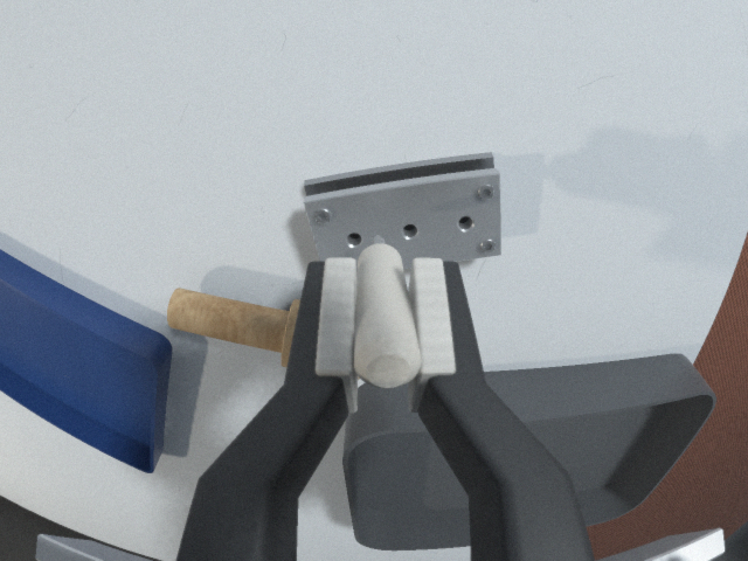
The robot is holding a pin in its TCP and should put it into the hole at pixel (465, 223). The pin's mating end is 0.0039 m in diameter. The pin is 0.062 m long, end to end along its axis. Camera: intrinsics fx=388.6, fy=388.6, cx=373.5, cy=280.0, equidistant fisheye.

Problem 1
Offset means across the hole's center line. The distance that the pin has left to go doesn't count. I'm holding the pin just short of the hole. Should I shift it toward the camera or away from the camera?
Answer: I should shift it away from the camera.
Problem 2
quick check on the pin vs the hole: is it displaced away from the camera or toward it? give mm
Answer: toward the camera, 10 mm
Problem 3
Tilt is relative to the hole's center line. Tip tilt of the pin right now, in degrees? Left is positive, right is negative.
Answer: +3.0°
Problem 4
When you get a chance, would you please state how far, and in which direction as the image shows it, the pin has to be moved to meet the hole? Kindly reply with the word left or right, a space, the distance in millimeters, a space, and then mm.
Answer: right 28 mm
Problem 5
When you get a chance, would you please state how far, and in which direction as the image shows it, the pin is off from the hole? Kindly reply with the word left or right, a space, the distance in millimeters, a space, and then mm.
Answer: left 28 mm
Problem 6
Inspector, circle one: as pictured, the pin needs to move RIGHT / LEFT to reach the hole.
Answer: Right
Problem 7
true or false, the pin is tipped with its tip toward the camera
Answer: false
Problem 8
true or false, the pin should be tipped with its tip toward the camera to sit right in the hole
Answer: true
